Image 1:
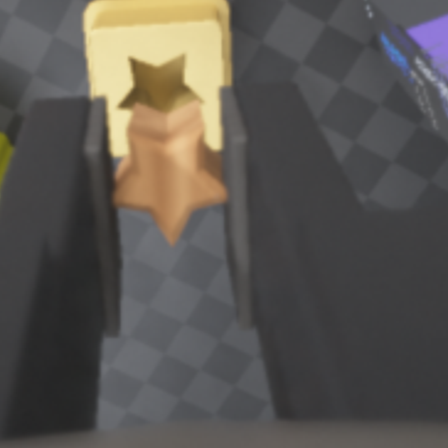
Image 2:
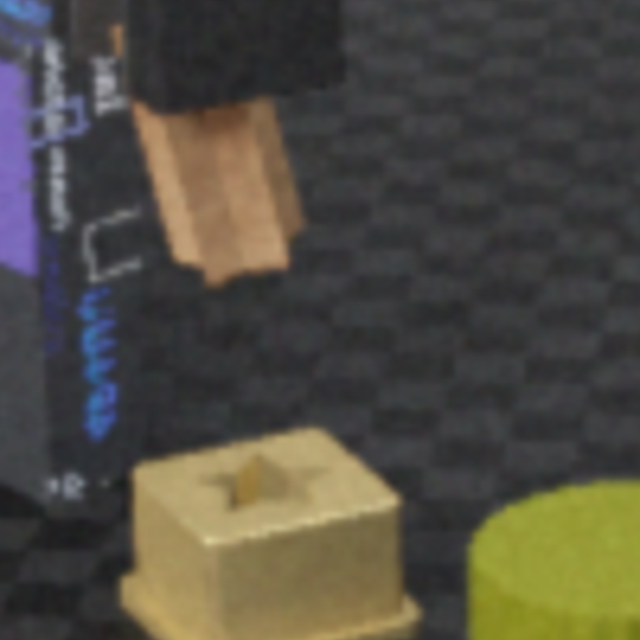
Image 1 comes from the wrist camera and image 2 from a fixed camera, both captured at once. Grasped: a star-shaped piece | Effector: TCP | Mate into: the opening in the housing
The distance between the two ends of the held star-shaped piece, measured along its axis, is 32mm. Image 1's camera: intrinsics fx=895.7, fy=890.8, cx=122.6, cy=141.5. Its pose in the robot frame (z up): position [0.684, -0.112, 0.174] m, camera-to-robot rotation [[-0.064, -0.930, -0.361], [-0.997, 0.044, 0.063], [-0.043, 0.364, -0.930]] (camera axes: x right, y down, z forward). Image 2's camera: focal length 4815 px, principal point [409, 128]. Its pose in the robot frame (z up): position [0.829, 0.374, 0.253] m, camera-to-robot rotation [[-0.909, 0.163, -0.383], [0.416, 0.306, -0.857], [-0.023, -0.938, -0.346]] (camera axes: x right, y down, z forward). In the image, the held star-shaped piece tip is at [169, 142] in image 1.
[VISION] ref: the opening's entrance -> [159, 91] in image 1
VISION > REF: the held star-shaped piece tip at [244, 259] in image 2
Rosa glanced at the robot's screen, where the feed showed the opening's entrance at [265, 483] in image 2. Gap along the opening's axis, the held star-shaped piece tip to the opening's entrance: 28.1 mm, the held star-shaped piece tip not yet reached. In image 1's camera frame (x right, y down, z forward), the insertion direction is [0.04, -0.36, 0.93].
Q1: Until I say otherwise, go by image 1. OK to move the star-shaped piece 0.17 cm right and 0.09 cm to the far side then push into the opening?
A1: No. That move goes the wrong way. Swing the star-shaped piece's tail end 13° to the far side, pivoting on its leading end. Shift the star-shaped piece 0.17 cm left and 0.09 cm to the far side. Then guide it straight in.

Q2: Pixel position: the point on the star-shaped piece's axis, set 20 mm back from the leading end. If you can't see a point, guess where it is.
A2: [169, 165]

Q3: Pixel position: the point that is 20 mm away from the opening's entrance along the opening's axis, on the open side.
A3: [158, 129]

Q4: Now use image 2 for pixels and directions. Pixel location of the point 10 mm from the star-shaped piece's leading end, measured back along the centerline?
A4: [224, 184]

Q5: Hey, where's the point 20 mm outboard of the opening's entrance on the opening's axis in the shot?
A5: [259, 327]

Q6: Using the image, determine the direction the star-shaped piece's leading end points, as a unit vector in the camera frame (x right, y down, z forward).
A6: [0.22, 0.88, 0.42]

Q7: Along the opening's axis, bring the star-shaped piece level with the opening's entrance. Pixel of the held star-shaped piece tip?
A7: [252, 479]

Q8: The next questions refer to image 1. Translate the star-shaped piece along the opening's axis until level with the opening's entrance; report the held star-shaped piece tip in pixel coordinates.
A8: [168, 86]

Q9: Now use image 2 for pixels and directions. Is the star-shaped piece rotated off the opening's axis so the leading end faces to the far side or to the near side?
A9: far side

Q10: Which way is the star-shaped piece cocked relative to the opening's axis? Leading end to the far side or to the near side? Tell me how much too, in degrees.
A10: 5° to the far side
